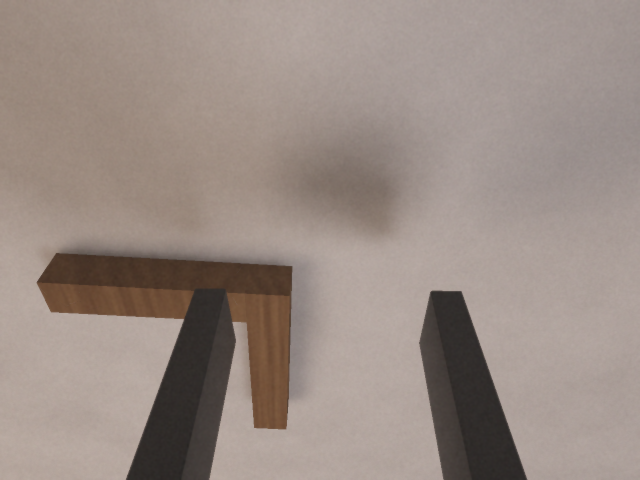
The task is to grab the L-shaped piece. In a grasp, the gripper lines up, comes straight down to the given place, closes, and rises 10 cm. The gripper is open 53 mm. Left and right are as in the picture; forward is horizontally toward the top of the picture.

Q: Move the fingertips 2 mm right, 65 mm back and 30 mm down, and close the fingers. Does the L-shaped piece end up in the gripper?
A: No
